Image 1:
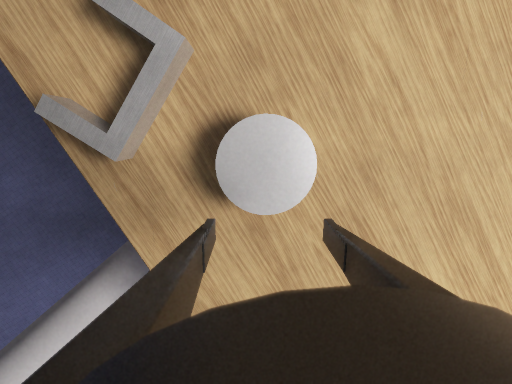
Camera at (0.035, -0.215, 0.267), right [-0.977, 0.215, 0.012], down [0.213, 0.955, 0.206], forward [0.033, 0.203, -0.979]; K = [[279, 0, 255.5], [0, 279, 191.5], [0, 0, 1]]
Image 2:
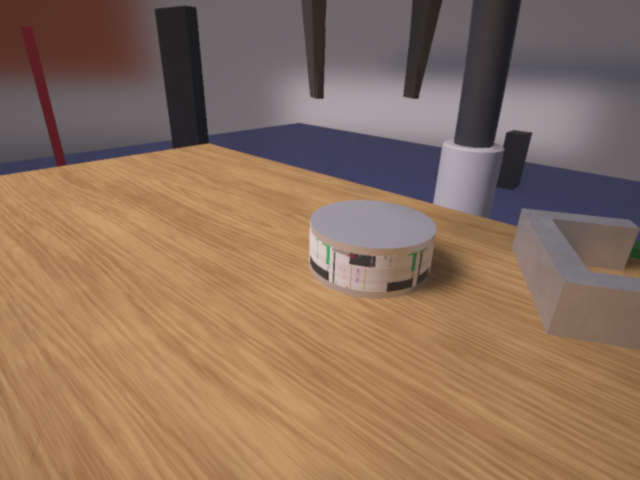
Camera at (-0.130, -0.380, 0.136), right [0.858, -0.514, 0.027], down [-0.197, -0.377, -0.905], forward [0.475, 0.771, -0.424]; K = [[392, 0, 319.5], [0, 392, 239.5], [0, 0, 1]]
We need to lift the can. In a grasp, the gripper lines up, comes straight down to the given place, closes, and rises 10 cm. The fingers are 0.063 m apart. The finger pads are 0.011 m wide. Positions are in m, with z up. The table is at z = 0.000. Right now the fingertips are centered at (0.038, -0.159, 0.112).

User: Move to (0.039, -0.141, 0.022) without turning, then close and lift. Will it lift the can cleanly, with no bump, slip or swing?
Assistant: No.

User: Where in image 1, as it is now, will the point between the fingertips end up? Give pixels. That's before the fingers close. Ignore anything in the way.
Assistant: (266, 215)
